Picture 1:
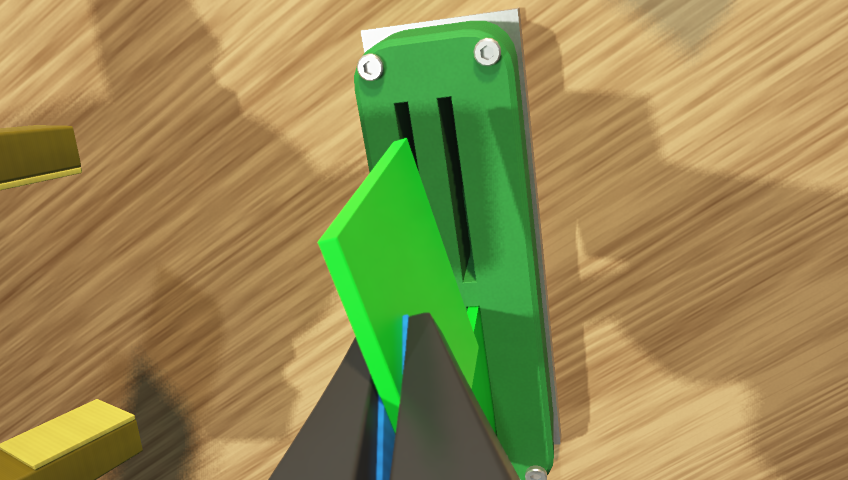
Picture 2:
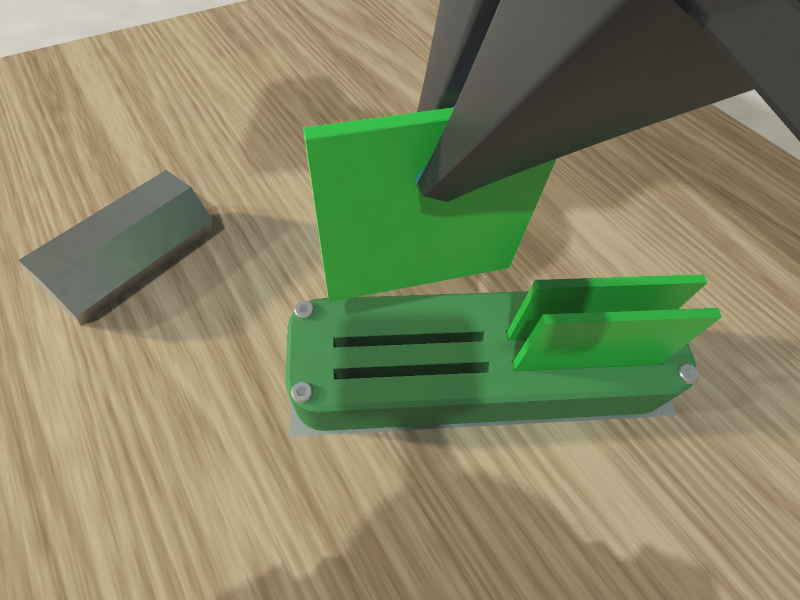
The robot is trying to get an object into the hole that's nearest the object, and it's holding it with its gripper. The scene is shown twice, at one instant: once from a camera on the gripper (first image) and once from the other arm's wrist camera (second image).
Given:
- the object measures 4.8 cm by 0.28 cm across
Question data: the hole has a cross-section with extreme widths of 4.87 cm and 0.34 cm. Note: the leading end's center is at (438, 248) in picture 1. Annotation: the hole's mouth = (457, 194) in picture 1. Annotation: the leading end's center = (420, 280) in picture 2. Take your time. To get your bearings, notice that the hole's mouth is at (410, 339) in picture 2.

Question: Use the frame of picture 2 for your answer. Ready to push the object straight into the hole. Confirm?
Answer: No. Twist the object 10° clockwise, as seen from its back end. Then slide it straight in.

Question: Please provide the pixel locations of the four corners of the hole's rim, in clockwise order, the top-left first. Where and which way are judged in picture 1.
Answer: (436, 98), (451, 96), (476, 281), (463, 282)

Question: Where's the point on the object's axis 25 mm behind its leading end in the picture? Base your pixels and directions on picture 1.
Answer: (418, 303)

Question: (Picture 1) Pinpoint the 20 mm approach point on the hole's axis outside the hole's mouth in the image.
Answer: (447, 222)

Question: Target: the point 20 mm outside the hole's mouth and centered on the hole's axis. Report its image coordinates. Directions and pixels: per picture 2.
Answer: (415, 309)

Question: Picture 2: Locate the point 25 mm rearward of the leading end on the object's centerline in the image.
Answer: (430, 219)

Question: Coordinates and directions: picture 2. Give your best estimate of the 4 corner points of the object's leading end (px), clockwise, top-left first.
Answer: (327, 293), (505, 260), (508, 268), (329, 302)

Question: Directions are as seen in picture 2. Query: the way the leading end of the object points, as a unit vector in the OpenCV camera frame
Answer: [-0.05, 0.49, 0.87]

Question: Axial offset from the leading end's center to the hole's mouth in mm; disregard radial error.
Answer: 35 mm

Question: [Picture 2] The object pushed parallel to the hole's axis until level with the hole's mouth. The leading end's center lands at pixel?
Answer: (410, 339)

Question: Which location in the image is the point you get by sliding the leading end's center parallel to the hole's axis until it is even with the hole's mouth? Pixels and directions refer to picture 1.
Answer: (457, 194)
